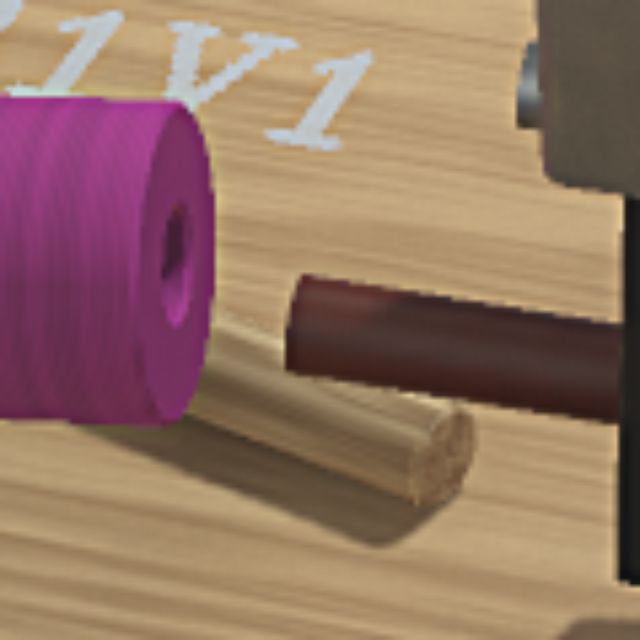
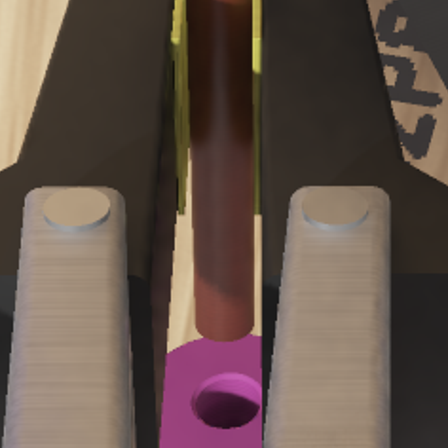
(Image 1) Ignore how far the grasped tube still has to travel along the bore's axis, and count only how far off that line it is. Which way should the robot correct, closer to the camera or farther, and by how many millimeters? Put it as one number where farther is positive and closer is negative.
-3 mm
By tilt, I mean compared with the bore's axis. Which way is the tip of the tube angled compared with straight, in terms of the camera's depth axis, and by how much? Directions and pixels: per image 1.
Toward the camera, 2°
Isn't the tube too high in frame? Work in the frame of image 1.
No
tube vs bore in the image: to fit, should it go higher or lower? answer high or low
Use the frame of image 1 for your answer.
high
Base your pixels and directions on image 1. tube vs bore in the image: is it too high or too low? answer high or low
low
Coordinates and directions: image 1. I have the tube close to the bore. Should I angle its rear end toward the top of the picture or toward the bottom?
Top
